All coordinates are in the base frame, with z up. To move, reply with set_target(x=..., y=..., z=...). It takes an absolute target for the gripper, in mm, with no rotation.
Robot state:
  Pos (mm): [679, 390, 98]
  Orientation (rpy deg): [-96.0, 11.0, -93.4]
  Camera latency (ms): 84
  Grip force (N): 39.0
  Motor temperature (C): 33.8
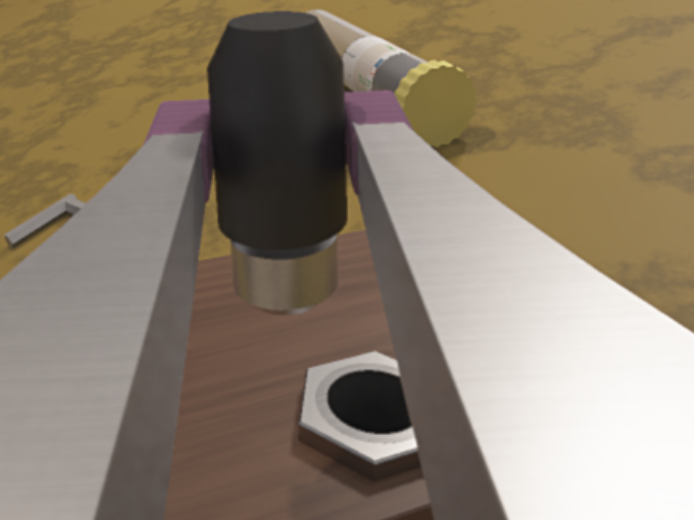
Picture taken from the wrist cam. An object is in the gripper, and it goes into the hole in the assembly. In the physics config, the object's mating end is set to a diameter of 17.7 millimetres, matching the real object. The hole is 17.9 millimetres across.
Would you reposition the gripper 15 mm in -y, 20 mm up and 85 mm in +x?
set_target(x=764, y=375, z=118)
